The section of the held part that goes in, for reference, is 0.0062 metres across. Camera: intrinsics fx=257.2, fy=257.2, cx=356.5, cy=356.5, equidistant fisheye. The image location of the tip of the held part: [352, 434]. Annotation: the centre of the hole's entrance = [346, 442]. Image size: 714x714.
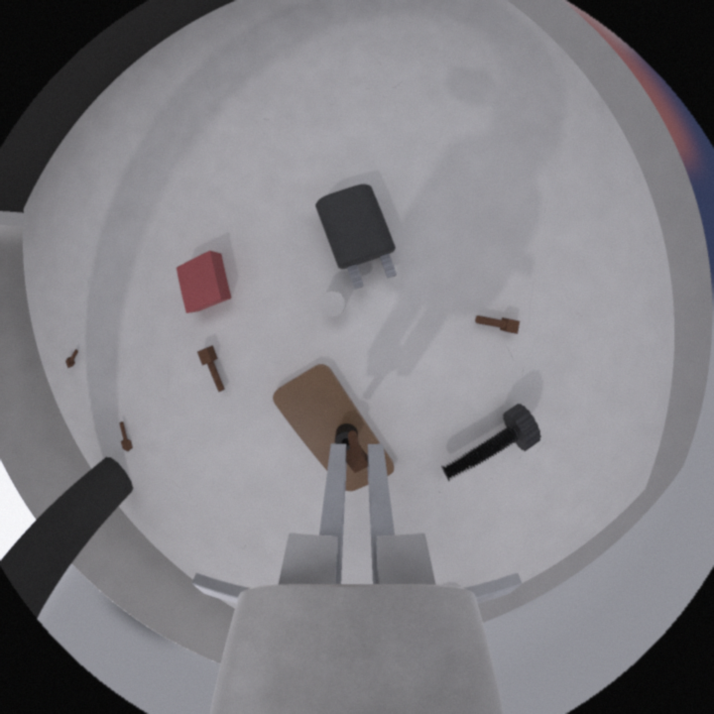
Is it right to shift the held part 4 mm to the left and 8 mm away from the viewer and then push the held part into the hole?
No. Tilt the held part's back end 6° to the left and 3° away from the viewer, pivoting on its leading end. Then make that move, and push it straight in.
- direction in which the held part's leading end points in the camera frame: [-0.11, -0.19, 0.98]
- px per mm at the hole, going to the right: 1.4
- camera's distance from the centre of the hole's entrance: 18.7 cm
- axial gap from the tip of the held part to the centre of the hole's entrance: 3 mm
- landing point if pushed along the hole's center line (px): [352, 432]
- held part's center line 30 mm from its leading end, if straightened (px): [351, 460]
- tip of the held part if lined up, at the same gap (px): [346, 444]
